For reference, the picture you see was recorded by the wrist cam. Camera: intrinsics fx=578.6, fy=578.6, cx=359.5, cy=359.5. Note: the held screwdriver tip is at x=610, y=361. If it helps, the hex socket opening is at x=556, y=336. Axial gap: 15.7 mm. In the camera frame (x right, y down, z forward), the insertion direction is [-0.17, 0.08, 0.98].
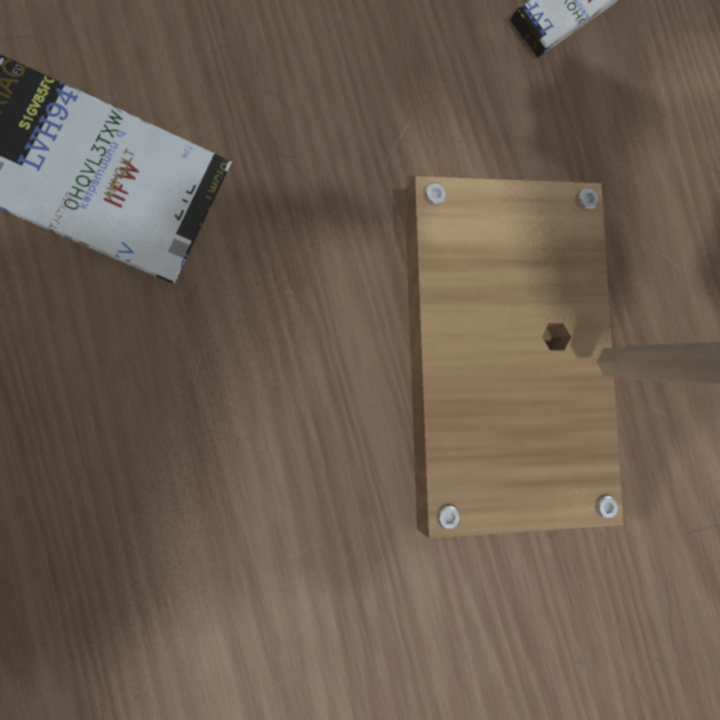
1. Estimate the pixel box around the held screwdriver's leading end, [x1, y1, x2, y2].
[598, 349, 621, 374]

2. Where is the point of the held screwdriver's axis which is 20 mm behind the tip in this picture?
x=661, y=362

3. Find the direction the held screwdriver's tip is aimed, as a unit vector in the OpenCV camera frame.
[-0.17, 0.00, 0.98]

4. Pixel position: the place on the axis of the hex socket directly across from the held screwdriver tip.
x=586, y=329

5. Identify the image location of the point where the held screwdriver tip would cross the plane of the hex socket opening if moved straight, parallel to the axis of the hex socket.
x=578, y=366

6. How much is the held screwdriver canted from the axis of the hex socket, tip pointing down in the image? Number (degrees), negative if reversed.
-4.7

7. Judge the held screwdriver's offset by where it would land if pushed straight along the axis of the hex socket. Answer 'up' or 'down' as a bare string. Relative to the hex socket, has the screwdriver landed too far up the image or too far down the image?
down

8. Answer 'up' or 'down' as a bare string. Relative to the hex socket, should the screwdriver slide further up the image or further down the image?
up

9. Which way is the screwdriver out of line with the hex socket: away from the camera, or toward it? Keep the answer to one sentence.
It is out of line away from the camera.
